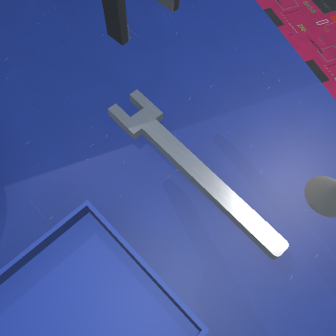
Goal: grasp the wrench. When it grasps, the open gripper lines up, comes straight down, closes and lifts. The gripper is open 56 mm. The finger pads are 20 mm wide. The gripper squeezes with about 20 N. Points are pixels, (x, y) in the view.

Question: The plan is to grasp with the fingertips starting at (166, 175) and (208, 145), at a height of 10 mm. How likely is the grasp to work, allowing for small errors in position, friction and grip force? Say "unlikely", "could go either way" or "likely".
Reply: could go either way
